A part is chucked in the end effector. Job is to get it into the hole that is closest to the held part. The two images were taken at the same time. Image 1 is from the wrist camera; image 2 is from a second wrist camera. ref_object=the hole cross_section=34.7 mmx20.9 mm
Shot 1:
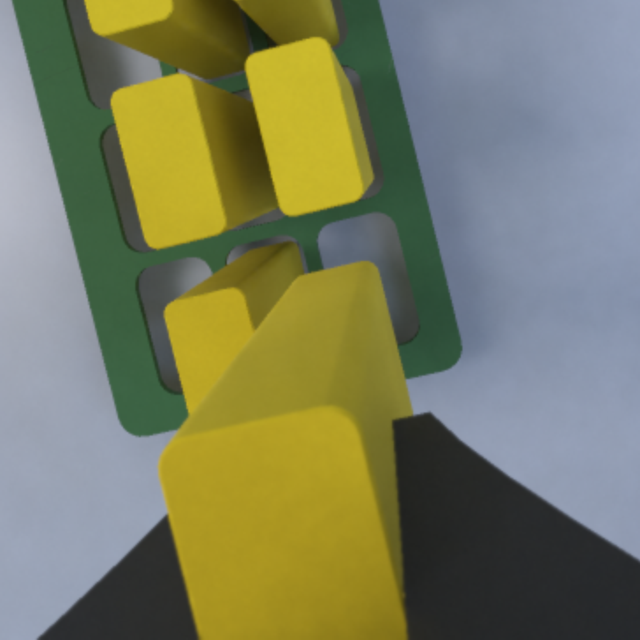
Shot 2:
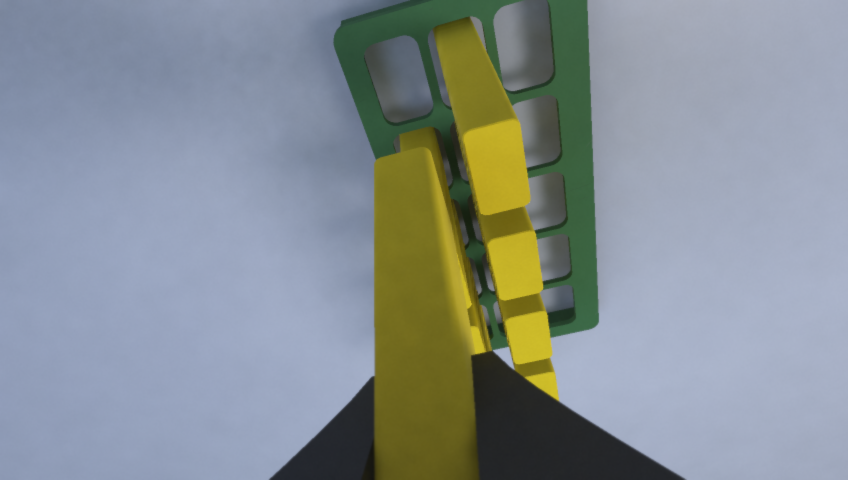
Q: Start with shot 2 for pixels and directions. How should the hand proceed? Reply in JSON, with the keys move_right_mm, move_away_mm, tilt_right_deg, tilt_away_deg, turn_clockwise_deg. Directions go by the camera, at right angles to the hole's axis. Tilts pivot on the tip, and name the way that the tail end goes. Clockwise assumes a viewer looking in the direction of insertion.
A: {"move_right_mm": -0.8, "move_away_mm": 0.6, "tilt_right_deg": 0, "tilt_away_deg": 0, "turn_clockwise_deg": 0}

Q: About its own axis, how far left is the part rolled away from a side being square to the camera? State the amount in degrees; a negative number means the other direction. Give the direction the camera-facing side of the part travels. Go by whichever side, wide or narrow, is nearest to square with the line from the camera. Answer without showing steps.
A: +10
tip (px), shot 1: (352, 350)
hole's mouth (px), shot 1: (368, 283)
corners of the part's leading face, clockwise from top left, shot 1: (289, 277), (375, 257), (416, 422), (329, 441)
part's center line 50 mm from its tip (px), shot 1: (334, 444)
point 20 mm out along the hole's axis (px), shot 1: (365, 295)
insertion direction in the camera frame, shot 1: [0.10, -0.06, 0.99]
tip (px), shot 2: (414, 196)
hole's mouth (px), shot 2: (400, 83)
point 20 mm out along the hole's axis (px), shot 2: (402, 106)
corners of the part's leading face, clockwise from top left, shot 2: (371, 159), (428, 144), (452, 228), (402, 240)
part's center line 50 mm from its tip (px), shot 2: (430, 344)
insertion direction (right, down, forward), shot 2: [-0.07, -0.64, 0.76]
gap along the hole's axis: 75.8 mm
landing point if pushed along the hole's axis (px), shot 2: (402, 81)
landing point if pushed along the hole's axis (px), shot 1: (364, 286)
